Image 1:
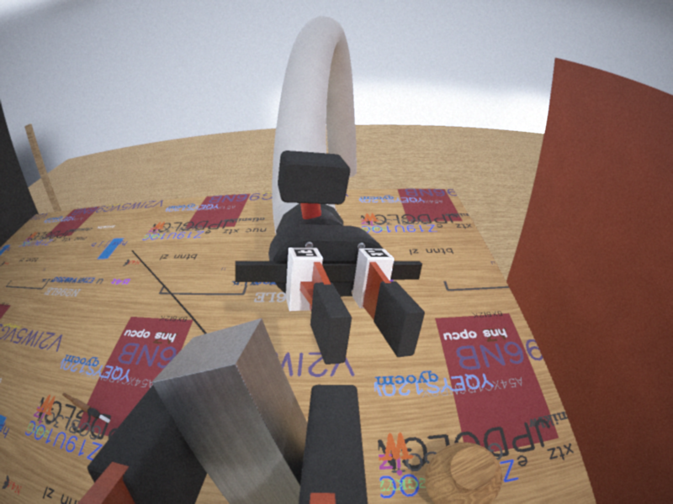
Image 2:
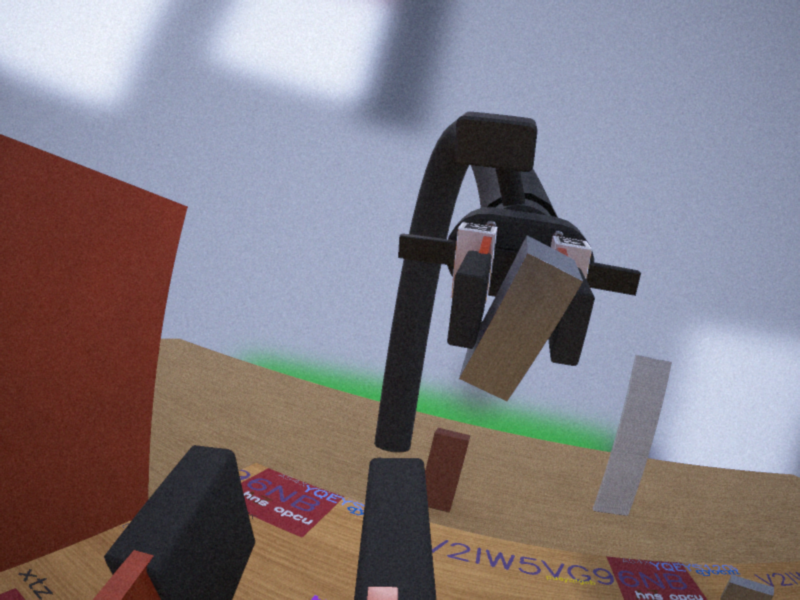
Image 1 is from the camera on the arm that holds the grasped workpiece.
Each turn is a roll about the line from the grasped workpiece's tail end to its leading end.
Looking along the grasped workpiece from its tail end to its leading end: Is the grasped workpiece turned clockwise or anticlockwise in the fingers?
anticlockwise

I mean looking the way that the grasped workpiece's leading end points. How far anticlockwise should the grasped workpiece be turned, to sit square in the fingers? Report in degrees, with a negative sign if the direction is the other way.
-18

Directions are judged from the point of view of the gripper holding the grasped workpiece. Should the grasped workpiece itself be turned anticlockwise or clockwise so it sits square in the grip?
clockwise

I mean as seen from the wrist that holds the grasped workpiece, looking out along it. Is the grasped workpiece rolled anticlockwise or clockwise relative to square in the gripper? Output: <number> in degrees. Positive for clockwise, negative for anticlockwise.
-18
